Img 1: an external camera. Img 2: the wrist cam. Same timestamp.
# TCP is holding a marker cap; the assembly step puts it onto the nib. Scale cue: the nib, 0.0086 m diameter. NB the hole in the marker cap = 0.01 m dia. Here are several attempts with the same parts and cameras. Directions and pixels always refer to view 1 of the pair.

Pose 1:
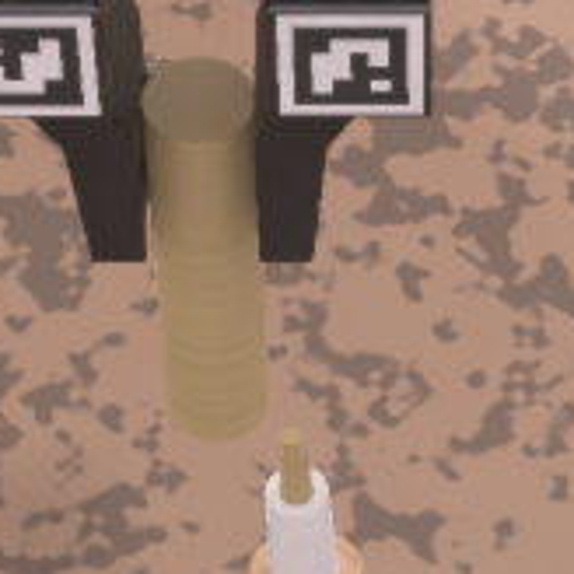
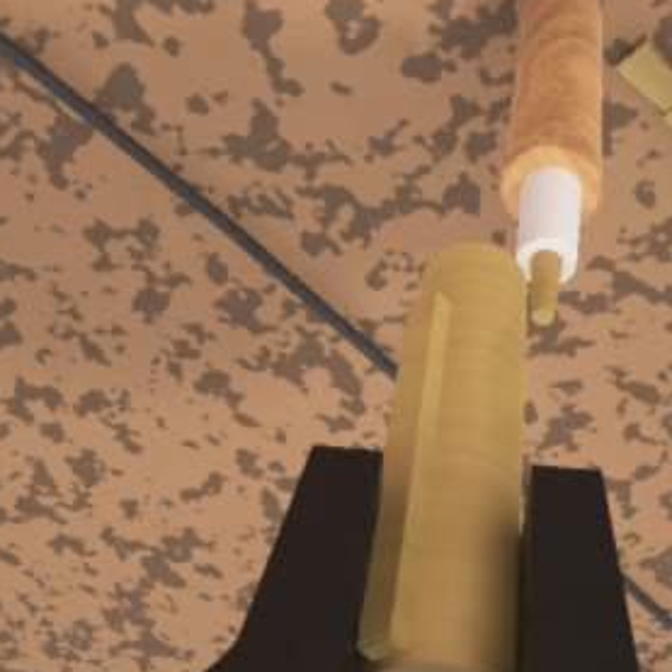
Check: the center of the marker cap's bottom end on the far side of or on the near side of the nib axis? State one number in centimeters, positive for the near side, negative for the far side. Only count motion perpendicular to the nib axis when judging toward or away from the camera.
-0.6

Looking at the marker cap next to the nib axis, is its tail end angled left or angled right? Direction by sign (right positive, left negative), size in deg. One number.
2
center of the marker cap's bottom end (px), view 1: (218, 401)
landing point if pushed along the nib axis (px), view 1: (219, 407)
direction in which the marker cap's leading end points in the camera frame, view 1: [-0.03, 0.53, 0.84]

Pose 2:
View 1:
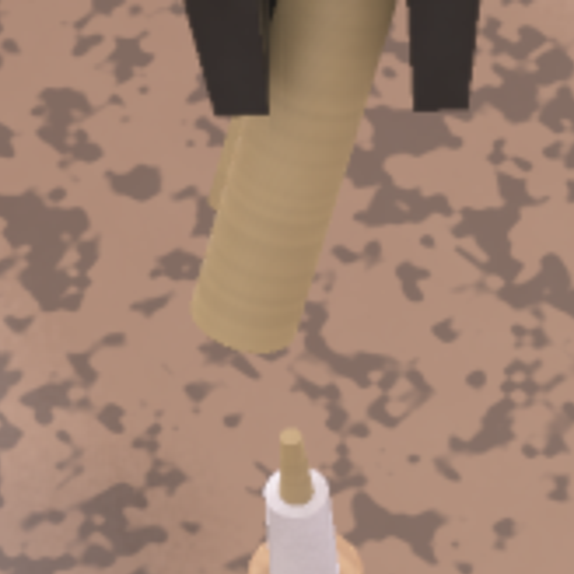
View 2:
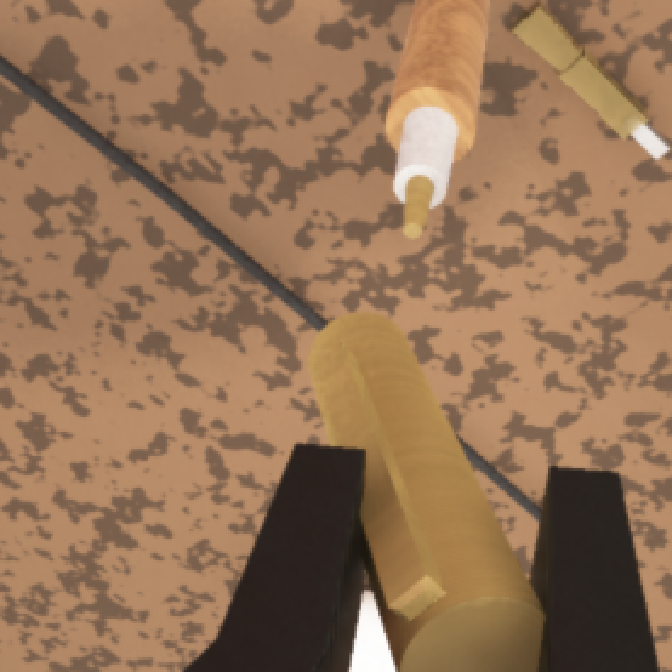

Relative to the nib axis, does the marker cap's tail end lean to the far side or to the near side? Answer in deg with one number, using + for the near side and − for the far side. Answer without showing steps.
-15

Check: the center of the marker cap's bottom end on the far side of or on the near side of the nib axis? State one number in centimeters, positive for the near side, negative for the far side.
0.2

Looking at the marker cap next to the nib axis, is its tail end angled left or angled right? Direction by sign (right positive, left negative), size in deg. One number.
19
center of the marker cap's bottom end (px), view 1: (242, 321)
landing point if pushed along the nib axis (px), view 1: (257, 451)
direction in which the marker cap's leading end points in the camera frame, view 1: [-0.29, 0.73, 0.62]
